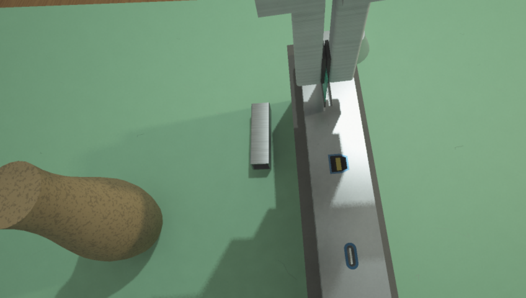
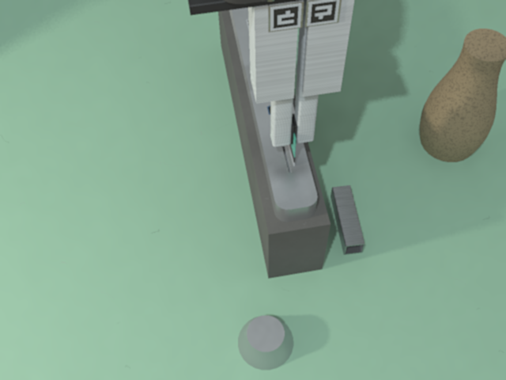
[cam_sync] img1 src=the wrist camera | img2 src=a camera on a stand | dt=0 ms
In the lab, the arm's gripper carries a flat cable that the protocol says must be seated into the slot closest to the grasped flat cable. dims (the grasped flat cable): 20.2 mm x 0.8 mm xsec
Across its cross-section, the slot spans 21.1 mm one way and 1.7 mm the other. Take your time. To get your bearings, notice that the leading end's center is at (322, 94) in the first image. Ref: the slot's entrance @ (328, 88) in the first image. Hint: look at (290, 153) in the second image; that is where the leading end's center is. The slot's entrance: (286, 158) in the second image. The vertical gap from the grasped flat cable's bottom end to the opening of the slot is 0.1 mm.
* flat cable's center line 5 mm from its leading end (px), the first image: (322, 89)
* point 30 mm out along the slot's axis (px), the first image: (332, 52)
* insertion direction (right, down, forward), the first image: [0.14, 0.36, 0.92]
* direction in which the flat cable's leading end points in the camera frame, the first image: [0.14, 0.36, 0.92]
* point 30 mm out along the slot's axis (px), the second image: (287, 131)
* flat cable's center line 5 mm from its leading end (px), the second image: (291, 149)
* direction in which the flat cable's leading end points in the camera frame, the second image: [0.02, 0.53, 0.85]
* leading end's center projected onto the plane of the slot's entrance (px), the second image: (290, 153)
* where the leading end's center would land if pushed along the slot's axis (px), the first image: (322, 94)

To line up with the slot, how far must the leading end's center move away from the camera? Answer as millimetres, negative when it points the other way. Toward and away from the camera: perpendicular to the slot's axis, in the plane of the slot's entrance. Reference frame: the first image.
4

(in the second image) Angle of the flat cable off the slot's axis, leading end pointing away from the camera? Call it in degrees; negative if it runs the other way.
0
